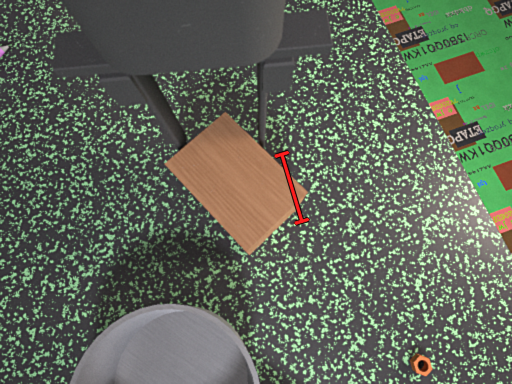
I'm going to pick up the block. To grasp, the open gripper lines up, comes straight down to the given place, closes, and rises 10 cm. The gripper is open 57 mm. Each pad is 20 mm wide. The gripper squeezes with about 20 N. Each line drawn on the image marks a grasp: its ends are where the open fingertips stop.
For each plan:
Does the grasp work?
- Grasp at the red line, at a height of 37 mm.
No
